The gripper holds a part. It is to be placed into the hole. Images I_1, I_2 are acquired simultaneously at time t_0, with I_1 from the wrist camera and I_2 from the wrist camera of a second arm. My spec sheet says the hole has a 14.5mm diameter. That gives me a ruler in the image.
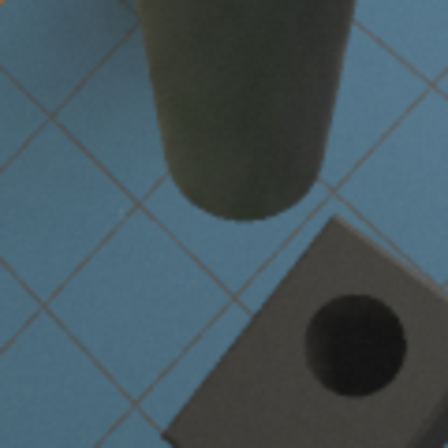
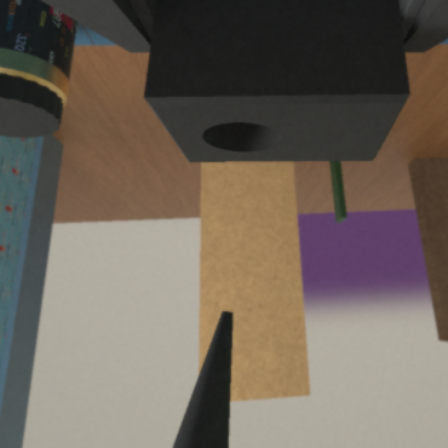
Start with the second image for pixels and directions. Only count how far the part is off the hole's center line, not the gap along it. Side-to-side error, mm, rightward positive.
-1.4 mm
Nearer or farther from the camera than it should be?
farther
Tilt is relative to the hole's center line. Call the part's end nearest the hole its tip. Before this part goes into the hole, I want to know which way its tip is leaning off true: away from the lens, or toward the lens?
Away from the lens
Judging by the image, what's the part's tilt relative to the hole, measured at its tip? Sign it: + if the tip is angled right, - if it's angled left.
9°
